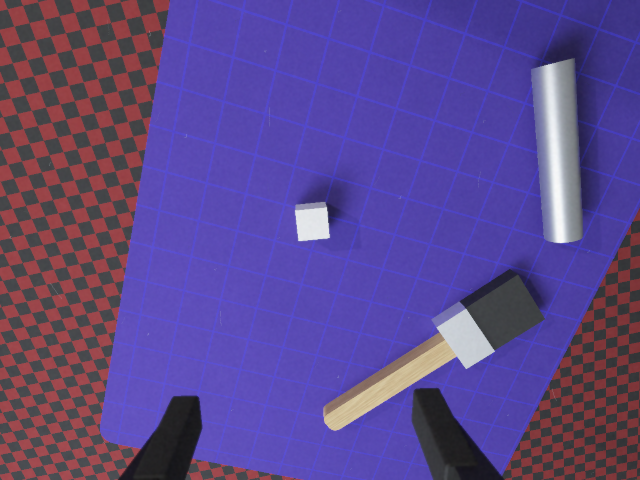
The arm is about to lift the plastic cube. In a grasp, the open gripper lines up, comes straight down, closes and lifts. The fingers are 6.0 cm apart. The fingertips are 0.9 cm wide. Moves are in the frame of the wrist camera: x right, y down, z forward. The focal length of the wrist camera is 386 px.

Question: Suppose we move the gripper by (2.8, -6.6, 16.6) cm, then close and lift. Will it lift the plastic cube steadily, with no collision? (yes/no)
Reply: no

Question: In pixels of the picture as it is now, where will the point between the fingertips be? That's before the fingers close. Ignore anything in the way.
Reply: (353, 215)

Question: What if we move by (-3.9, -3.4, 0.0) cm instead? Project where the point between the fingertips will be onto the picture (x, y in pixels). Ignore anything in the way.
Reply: (172, 289)

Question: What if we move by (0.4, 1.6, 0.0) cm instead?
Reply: (320, 465)

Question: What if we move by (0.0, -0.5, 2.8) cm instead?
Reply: (310, 360)

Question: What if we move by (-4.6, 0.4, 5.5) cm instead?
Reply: (205, 362)
